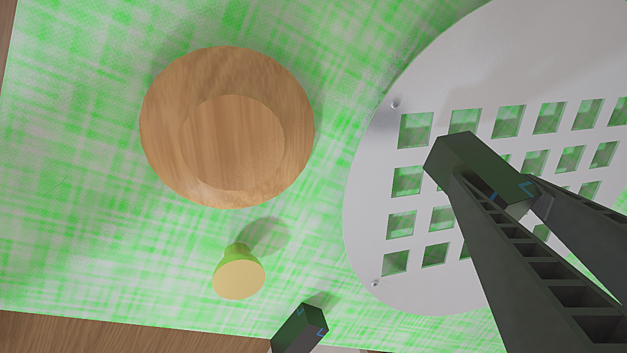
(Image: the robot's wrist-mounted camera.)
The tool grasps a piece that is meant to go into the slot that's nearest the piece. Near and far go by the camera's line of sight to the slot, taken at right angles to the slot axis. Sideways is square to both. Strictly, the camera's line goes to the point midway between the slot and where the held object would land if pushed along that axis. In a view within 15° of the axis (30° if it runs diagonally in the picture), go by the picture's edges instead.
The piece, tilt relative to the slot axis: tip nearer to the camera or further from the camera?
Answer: Nearer
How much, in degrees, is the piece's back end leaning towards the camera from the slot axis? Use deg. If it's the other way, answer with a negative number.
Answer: -16.7
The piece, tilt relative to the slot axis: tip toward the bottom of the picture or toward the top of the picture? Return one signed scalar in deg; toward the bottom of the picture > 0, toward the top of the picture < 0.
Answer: -12.7
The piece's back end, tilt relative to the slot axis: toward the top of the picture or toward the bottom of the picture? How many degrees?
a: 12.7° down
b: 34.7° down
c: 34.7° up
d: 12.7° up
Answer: a
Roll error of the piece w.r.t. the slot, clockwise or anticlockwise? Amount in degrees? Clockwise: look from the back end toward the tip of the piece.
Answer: 0.0°
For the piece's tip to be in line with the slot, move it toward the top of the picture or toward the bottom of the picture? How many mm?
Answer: 1 mm up
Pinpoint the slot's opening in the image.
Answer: [415, 130]
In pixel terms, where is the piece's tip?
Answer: [445, 149]
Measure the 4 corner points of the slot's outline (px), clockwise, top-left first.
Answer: [401, 114], [434, 111], [428, 146], [396, 149]
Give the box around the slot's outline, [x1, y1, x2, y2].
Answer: [396, 111, 434, 149]
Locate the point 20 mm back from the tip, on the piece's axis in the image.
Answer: [472, 176]
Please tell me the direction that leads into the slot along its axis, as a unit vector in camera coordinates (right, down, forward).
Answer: [-0.26, -0.43, 0.87]
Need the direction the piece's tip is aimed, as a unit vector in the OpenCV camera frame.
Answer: [-0.38, -0.68, 0.63]
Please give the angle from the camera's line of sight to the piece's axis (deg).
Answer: 60.8
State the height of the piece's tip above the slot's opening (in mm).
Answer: 29
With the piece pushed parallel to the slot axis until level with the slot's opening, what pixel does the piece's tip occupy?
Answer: [414, 132]
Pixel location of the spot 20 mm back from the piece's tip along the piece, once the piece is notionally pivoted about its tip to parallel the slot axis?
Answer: [472, 164]
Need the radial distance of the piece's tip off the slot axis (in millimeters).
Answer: 1
